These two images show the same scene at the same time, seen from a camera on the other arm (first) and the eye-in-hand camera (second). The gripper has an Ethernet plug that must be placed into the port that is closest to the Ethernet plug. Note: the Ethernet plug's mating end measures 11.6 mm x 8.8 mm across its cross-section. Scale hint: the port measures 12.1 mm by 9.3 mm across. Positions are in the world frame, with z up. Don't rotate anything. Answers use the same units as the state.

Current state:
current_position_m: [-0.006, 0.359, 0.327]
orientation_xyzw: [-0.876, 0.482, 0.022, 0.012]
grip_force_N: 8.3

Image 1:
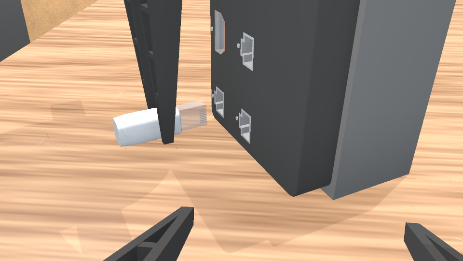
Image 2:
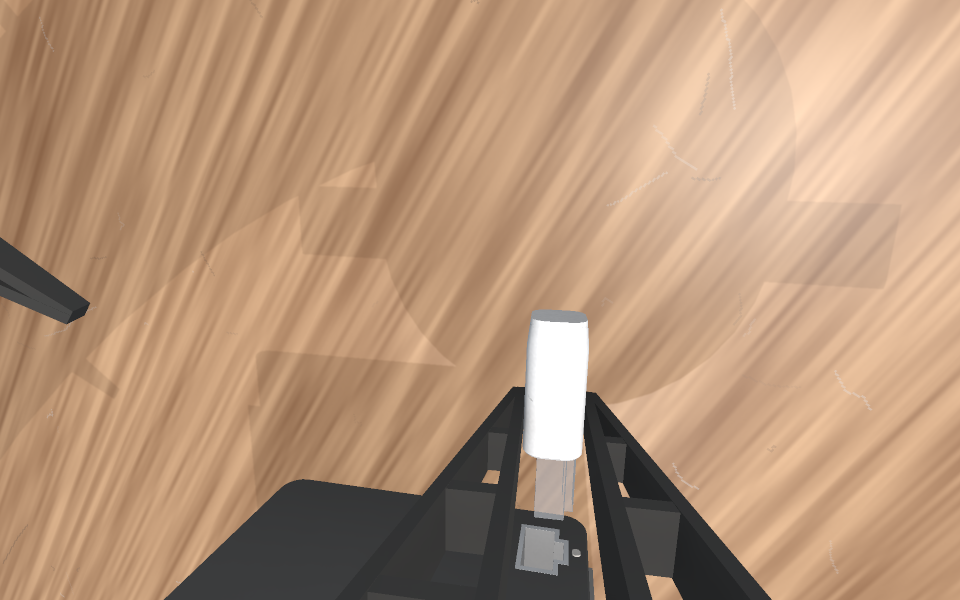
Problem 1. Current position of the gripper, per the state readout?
[-0.006, 0.359, 0.327]

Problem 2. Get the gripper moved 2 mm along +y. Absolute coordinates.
[-0.006, 0.361, 0.327]
